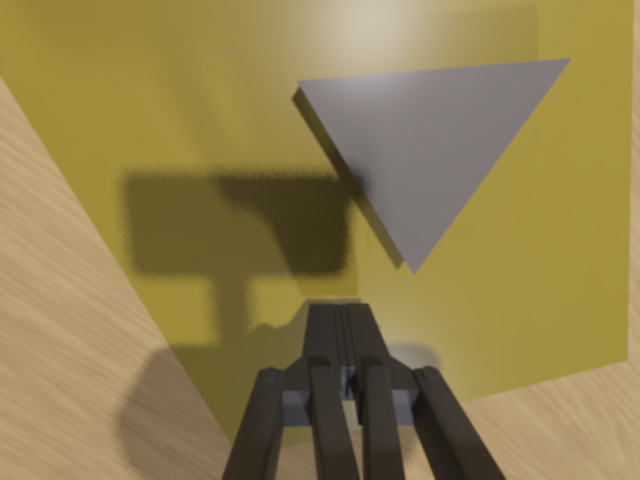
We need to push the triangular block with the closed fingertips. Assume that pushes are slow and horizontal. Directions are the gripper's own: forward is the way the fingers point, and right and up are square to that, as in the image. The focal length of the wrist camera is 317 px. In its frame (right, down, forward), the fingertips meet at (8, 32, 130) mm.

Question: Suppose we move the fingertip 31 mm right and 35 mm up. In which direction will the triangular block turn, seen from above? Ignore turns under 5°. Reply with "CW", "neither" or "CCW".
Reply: CCW
